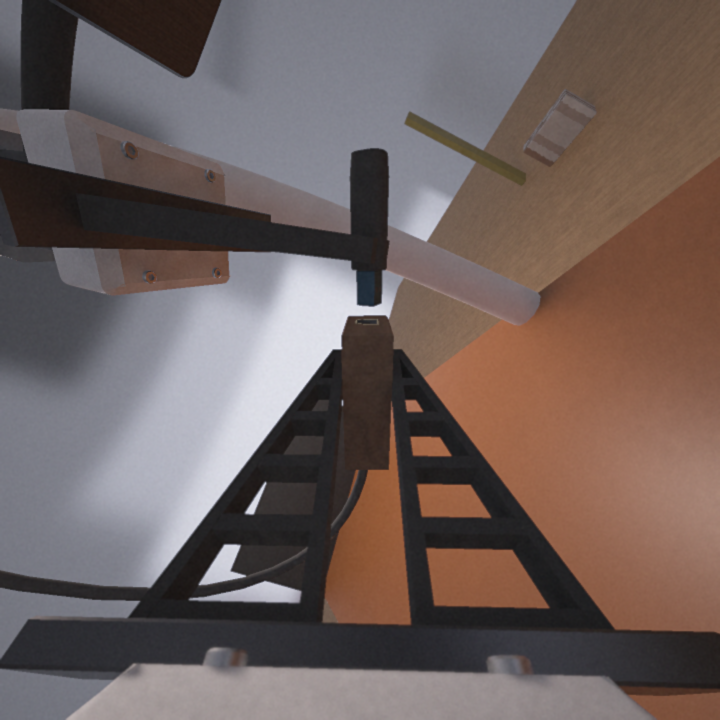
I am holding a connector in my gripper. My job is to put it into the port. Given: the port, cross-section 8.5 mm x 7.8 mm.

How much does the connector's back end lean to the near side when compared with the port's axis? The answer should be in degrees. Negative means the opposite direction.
0
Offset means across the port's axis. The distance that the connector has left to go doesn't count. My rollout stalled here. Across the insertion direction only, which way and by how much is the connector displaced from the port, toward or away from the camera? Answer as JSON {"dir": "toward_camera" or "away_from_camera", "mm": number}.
{"dir": "toward_camera", "mm": 3.8}
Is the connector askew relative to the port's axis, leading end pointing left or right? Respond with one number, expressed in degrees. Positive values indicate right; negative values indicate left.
0
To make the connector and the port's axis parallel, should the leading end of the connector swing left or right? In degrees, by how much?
0 degrees
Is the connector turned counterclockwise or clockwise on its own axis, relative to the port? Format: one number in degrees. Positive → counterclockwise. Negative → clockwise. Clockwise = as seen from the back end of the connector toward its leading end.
-23
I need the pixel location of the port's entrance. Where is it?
(366, 321)
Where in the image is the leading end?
(368, 304)
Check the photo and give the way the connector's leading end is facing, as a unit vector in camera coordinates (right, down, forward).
[0.01, 0.93, 0.36]
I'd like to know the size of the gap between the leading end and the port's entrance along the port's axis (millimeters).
7.0
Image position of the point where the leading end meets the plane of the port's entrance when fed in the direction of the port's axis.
(368, 323)
